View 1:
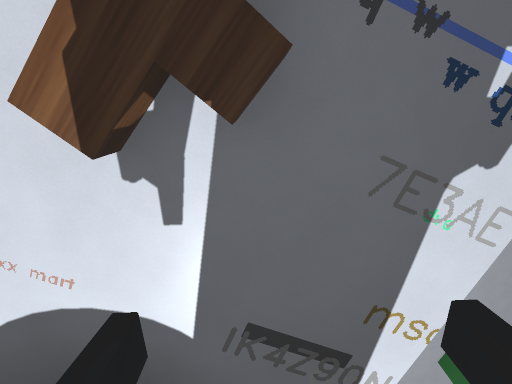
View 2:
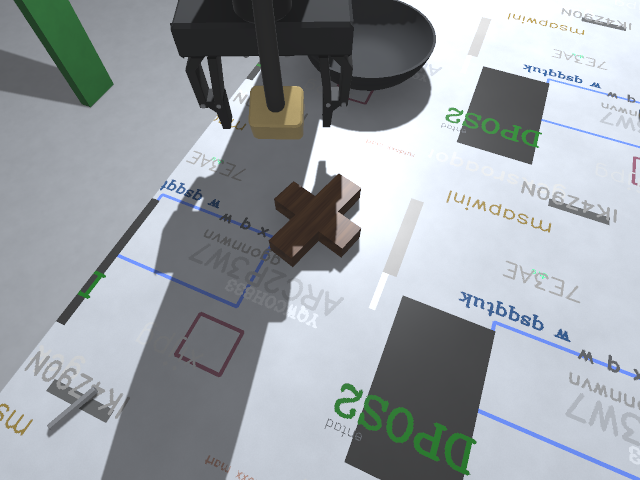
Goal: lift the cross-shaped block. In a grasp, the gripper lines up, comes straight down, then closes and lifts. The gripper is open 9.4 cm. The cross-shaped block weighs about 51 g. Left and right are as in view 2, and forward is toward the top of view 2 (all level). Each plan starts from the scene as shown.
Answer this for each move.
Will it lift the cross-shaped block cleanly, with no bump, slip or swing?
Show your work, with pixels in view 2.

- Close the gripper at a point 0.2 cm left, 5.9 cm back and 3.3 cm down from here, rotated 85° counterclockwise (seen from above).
Open fingertips: (268, 225) and (280, 152)
Their height above the table: 0.6 cm
Way in: clear.
The fingers overlap it by 1.2 cm from their tips.
They only catch its edge, so the first finger pushes it aside.
Answer: No.

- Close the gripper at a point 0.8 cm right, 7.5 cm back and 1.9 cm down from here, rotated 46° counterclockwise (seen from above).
Open fingertips: (247, 220) and (315, 163)
Their height above the table: 2.1 cm
Way in: clear.
Between the pads: nothing. They close 0.2 cm short of it.
Answer: No.

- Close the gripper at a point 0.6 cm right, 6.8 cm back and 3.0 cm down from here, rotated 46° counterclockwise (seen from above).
Open fingertips: (247, 220) and (313, 165)
Their height above the table: 0.9 cm
Way in: clear.
The fingers overlap it by 0.9 cm from their tips.
Width at the pads: 2.8 cm
Once gripped, the pads press on it head-on.
Weight: about 51 g
Center of mass: (316, 218), 4.2 cm horizontally from the middle of where it's gripped
The pads can hold that.
Answer: Yes.

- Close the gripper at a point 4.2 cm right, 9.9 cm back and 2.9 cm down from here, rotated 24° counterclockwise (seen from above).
Open fingertips: (273, 235) and (360, 200)
Their height above the table: 1.0 cm
Way in: a finger hits the cross-shaped block at (356, 189).
Answer: No.

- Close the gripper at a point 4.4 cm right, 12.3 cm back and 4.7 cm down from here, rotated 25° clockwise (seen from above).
Open fingertips: (276, 231) and (363, 264)
Their height above the table: -0.8 cm
Way in: a finger hits the table at (361, 268).
Answer: No.

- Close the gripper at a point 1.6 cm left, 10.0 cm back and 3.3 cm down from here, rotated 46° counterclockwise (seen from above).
Open fingertips: (221, 251) and (292, 192)
Their height above the table: 0.6 cm
Way in: a finger hits the cross-shaped block at (290, 184).
Answer: No.
